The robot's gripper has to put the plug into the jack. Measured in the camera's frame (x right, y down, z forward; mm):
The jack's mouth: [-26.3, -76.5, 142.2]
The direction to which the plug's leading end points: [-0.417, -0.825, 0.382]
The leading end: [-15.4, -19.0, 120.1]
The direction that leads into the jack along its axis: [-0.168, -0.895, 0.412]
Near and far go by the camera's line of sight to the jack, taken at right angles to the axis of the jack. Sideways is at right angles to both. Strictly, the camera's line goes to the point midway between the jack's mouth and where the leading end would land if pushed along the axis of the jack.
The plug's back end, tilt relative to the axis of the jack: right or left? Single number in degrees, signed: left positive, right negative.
-15
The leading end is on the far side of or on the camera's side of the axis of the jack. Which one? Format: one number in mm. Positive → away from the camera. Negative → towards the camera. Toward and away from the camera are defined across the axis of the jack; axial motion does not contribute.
4
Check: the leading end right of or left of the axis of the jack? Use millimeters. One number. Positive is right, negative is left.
1
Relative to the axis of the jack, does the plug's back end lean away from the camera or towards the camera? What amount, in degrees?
towards, 1°
